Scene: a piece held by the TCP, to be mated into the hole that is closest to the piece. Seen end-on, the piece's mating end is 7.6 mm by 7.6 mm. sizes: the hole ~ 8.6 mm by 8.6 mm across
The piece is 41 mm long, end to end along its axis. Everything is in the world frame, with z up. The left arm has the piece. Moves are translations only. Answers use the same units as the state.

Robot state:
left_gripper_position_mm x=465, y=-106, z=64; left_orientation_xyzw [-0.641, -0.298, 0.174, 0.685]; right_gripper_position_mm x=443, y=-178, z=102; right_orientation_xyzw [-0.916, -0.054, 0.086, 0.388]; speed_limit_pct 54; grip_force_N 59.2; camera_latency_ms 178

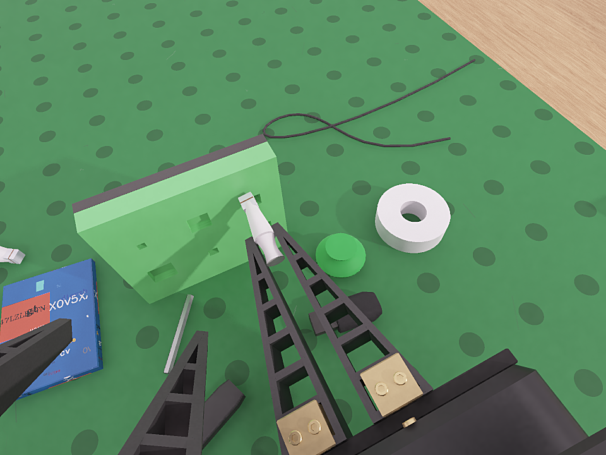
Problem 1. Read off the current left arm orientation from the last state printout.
[-0.641, -0.298, 0.174, 0.685]
